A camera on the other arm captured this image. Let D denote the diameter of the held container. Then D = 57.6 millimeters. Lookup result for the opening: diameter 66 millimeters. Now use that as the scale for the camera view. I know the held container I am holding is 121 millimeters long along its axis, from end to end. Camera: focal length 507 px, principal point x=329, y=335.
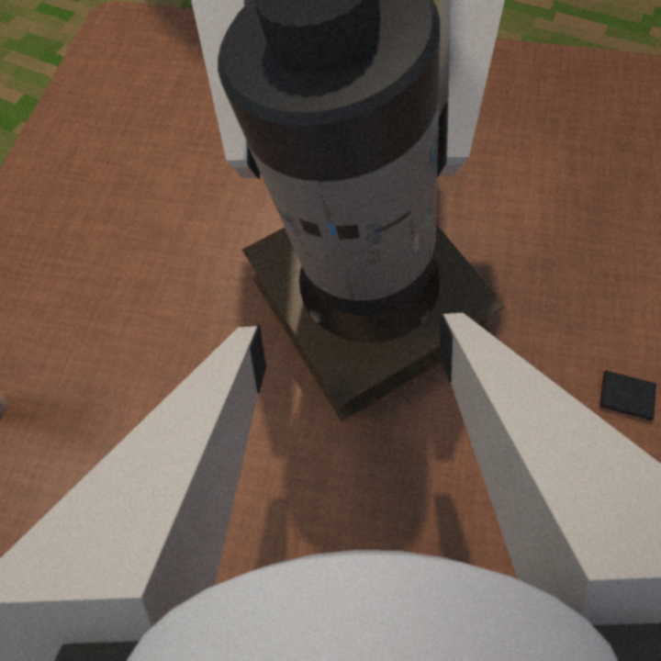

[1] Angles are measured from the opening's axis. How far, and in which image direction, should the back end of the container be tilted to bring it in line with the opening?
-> 7° to the right
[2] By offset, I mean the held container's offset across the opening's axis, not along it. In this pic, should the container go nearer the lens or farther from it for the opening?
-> Nearer
